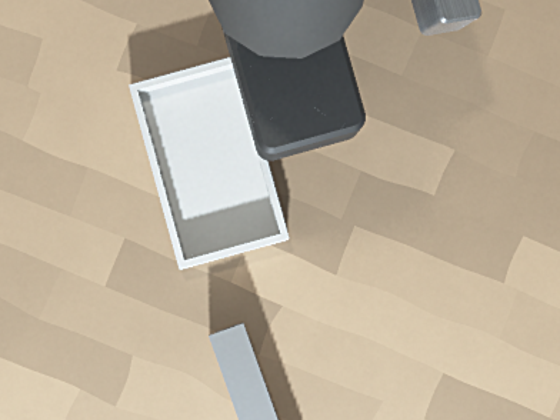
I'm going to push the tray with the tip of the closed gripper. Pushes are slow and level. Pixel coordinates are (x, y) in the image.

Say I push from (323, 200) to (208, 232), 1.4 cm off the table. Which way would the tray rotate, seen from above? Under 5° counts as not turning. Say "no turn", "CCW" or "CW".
CW
